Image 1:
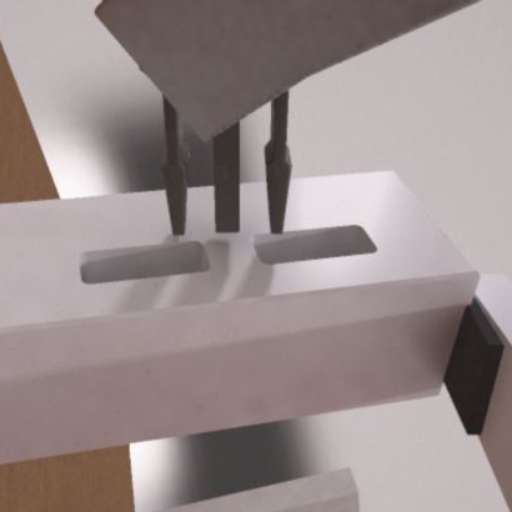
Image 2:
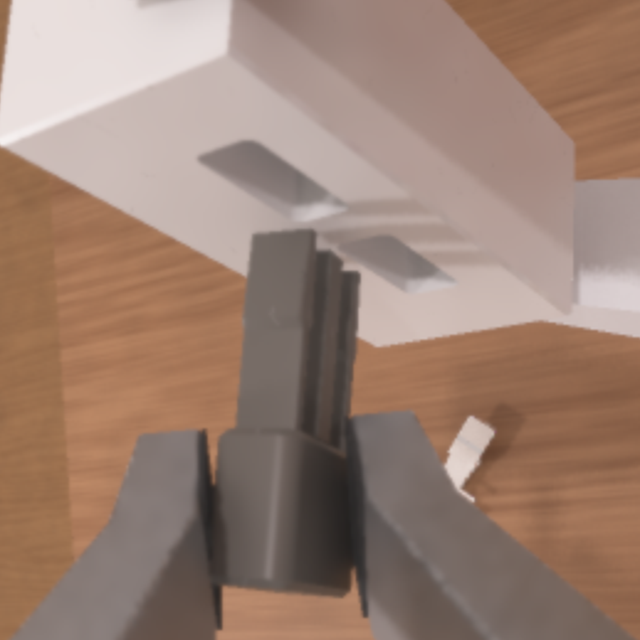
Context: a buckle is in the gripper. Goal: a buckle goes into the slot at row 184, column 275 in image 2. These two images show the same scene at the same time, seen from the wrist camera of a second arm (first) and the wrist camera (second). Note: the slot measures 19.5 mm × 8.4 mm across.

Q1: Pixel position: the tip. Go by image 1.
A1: (227,221)

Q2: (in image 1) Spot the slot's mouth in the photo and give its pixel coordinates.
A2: (313,243)

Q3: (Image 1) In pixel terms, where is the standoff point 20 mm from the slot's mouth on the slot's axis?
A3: (331,125)

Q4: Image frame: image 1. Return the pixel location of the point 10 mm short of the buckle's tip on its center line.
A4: (226,163)

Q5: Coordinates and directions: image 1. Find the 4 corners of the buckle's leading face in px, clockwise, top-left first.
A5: (175,210), (279,208), (282,233), (172,235)

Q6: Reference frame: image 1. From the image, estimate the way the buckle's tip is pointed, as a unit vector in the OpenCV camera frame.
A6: [0.01, 0.77, 0.64]

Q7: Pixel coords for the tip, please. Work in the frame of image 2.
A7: (308,255)

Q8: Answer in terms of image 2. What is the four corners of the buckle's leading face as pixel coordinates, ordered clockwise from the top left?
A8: (251,233), (312,228), (361,274), (305,278)

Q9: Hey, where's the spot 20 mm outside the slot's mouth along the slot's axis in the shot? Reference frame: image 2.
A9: (263,351)

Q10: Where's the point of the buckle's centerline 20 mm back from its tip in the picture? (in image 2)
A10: (296,410)

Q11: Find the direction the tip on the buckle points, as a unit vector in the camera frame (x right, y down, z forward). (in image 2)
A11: [0.09, -0.99, 0.12]

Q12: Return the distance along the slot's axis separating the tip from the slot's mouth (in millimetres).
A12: 3 mm

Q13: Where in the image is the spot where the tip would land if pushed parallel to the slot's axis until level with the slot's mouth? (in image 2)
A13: (309,234)

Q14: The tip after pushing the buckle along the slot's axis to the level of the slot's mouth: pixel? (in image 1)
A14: (226,235)

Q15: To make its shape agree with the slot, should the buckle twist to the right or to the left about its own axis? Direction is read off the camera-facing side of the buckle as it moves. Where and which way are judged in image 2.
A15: Left

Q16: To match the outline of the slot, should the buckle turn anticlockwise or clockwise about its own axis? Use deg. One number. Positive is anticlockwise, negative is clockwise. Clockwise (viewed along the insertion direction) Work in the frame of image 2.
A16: 13

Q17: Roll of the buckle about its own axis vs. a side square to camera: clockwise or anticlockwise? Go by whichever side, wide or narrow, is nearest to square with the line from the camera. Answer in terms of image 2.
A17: Anticlockwise

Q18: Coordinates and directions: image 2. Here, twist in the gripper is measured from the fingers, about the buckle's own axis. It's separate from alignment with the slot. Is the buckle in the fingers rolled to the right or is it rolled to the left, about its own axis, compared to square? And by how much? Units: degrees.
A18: Left, 23°

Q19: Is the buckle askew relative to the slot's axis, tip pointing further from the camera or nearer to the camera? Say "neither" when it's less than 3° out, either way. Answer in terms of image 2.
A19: Nearer

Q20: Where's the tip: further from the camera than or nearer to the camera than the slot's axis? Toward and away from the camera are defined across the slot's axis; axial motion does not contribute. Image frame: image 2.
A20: Further
